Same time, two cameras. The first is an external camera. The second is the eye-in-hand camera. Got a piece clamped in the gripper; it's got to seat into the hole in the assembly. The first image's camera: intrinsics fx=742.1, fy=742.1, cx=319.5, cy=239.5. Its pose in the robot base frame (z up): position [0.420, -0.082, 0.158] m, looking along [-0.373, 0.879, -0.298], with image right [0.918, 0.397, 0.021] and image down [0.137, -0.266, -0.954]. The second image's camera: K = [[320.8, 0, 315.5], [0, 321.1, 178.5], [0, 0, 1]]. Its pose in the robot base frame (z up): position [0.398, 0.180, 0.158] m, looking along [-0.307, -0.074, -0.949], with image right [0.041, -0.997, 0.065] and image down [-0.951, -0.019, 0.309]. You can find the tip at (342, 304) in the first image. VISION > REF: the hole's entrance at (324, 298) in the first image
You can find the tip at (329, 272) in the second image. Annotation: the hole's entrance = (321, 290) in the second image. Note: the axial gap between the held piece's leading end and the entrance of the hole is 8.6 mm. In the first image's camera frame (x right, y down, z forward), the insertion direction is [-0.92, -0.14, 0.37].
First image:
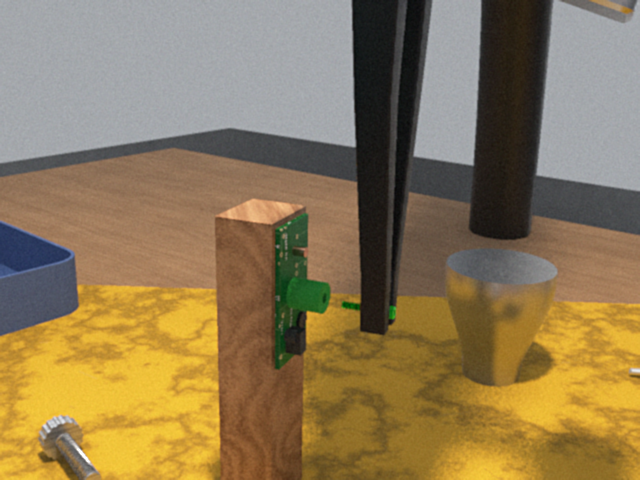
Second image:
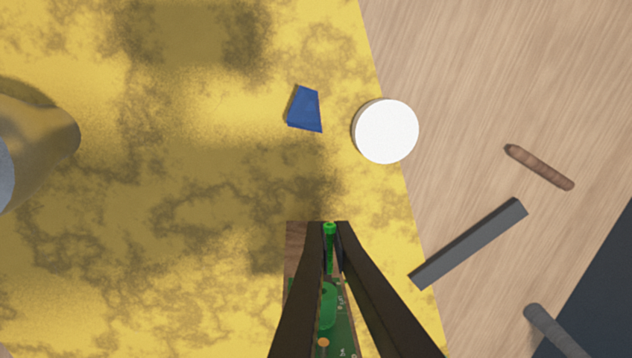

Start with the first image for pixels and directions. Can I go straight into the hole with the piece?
Not yet. Tilt the piece's rear end 2° towards the camera, pivoting on its tip. Shift the piece 1.1 mm up in the image and 2.3 mm away from the camera. Then push it straight in.
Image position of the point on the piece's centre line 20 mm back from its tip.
(393, 312)
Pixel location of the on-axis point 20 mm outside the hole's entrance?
(372, 306)
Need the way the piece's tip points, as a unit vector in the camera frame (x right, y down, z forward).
[-0.94, -0.12, 0.33]
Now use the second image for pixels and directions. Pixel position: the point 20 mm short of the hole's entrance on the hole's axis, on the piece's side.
(324, 246)
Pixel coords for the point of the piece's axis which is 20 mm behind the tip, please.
(329, 226)
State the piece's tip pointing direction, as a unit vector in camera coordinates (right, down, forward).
[0.01, 0.95, 0.31]
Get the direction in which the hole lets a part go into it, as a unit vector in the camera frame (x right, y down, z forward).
[-0.04, 0.95, 0.31]
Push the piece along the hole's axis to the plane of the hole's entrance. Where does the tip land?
(328, 290)
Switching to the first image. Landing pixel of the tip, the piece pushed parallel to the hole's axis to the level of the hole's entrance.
(321, 300)
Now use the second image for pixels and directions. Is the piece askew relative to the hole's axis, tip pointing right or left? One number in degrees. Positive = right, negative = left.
3
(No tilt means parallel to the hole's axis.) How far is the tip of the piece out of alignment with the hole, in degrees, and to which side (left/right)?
3 degrees, right
